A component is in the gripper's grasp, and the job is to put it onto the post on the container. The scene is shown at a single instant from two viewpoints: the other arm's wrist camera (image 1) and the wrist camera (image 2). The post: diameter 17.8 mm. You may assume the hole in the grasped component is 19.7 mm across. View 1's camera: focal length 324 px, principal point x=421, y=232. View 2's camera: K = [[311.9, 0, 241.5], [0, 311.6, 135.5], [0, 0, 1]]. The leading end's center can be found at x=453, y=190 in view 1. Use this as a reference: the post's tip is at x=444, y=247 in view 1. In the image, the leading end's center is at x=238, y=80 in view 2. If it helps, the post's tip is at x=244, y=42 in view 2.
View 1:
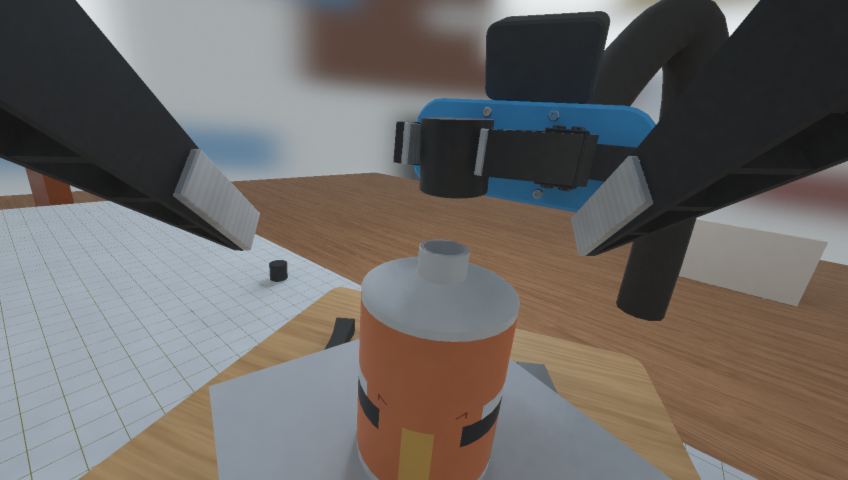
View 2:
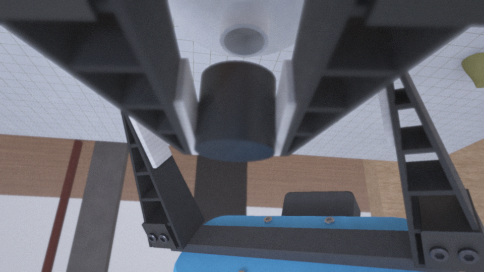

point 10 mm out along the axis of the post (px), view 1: x=447, y=220
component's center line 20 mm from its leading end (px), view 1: x=456, y=130
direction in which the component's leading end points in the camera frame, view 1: [-0.02, 0.93, 0.36]
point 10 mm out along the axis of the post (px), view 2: x=243, y=65
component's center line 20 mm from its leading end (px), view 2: x=235, y=140
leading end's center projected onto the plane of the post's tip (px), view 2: x=240, y=31
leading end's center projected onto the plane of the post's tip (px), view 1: x=447, y=242

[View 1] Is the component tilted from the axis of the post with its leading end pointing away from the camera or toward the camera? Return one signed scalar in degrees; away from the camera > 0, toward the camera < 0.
4

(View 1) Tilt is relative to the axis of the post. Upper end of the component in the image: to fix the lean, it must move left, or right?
right

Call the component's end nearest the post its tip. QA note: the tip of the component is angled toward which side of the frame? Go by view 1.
Right

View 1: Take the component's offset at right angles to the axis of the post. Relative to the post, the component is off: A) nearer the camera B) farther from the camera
B
